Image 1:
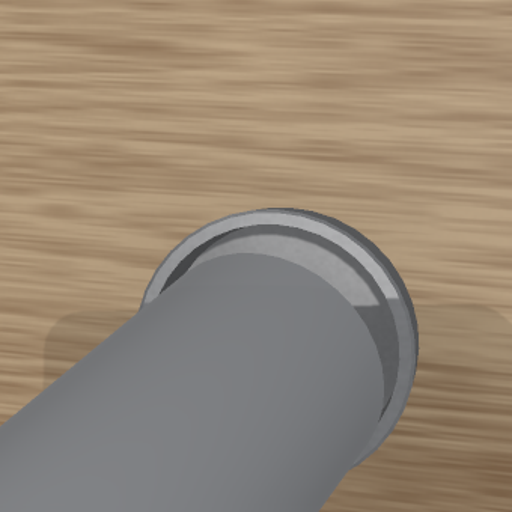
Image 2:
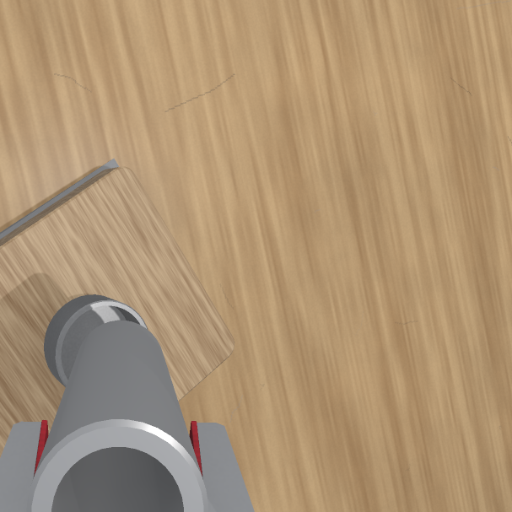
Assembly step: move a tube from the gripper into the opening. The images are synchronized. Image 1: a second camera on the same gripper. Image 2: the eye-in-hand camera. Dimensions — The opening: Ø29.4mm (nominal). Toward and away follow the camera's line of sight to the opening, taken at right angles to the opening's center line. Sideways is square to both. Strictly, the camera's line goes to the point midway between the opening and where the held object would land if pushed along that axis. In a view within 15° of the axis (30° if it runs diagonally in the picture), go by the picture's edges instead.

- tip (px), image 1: [263, 368]
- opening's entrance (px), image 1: [270, 348]
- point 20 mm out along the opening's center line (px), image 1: [248, 366]
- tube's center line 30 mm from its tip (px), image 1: [150, 488]
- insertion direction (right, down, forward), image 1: [0.32, 0.06, 0.95]
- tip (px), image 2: [120, 364]
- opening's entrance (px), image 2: [105, 351]
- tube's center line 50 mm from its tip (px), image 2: [119, 415]
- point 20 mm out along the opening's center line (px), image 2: [128, 365]
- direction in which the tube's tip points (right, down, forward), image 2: [-0.03, 0.06, 1.00]
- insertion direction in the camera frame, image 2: [-0.40, 0.03, 0.92]
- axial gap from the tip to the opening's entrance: 13.9 mm
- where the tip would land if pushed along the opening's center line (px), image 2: [104, 354]
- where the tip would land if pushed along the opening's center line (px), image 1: [278, 355]

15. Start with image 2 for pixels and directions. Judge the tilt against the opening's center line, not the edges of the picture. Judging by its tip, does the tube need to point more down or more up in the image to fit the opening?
down

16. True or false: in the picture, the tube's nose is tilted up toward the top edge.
True

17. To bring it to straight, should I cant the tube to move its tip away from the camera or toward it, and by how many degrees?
Tip toward the camera, 19°

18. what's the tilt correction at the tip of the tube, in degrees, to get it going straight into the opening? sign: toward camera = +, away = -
+19°

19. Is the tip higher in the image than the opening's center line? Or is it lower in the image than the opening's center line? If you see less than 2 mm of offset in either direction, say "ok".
ok

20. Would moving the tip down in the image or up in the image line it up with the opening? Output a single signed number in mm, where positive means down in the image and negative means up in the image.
-1.0

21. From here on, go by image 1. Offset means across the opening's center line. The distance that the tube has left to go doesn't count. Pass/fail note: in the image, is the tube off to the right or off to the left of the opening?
Off to the right
